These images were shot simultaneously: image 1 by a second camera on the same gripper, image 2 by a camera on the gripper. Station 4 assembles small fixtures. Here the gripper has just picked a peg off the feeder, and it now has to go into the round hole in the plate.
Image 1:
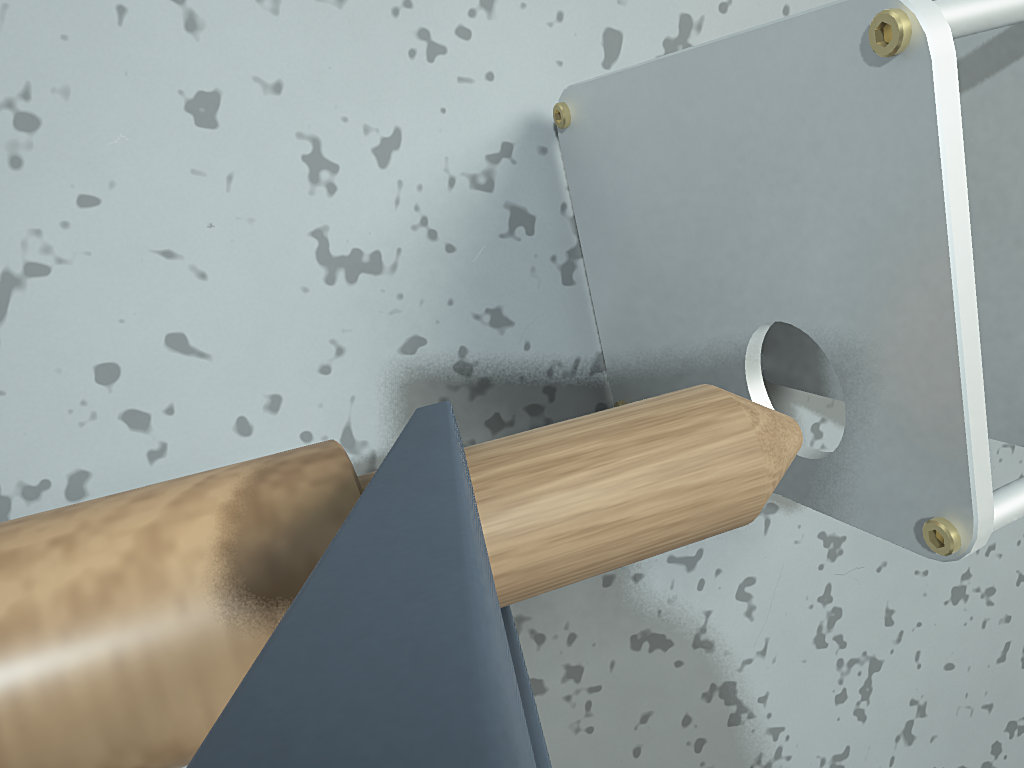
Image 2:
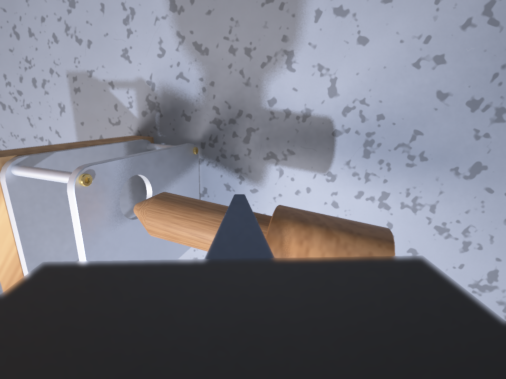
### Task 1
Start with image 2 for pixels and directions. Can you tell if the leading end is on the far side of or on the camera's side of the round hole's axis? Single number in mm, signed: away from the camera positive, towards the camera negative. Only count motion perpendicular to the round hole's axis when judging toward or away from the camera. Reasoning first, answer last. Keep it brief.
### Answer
Image 2: leading end at (137, 208), round hole at (137, 197)
Image 1: leading end at (790, 433), round hole at (791, 390)
Let g be the gap along the axis, d the offset away from image 2's camera, and s the offset downward in image 2
s ≈ 5.4 mm
In image 2 it looks 1.2 mm out along the axis: 0.77 g + 0.64 d - 0.01 s = 1.2
In image 1 it looks 5.8 mm across the axis (down is positive): -0.75 d - 0.66 s = 5.8
Solving: g = 12.0 mm, d = -12.5 mm
Answer: -12.5
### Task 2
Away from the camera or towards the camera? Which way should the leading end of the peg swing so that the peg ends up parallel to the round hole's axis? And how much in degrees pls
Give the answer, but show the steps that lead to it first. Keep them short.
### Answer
If it were straight, the peg would be seen about 51° from end-on
It's seen about 54° from end-on
Its rear end leans 54 - 51 = 3° away from the camera, so its leading end points towards the camera
Answer: away, 3°
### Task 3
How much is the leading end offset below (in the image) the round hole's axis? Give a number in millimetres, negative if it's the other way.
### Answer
5.4
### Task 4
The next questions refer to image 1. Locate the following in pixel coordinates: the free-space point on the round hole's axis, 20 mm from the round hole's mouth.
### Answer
(692, 429)
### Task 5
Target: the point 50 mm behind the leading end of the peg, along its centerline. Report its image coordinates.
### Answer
(476, 528)
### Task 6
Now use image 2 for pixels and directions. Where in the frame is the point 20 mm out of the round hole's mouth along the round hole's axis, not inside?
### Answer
(169, 202)
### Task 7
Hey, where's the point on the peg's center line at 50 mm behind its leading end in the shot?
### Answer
(237, 233)
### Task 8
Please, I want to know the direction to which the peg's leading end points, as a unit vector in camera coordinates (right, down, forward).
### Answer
[-0.95, -0.20, 0.24]
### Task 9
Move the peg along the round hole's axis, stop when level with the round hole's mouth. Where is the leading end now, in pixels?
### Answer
(117, 204)
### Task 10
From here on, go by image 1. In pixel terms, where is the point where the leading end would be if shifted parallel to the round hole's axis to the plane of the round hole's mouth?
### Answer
(852, 408)
